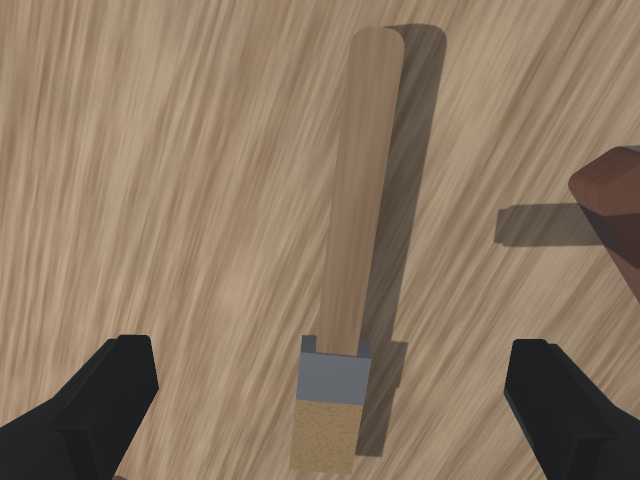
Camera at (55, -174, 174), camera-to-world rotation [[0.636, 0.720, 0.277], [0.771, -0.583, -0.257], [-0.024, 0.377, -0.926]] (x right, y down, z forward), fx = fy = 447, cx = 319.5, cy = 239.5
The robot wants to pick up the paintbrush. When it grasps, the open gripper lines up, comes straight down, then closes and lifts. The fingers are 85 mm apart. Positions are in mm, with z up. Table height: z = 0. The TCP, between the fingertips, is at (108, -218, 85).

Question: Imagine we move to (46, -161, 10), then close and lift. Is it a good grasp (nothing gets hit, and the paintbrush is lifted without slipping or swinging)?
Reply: No

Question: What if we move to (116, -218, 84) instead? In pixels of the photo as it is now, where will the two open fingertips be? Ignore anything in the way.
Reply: (180, 379) and (521, 383)

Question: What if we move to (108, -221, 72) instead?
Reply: (165, 337) and (478, 340)

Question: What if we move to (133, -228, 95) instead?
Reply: (187, 472) and (537, 479)

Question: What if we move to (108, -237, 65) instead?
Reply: (138, 350) and (425, 354)

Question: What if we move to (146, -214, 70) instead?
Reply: (277, 404) and (568, 409)

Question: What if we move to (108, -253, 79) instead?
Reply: (77, 413) and (386, 418)

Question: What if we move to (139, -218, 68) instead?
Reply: (253, 393) and (541, 397)

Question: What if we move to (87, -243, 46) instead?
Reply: (99, 283) and (360, 285)
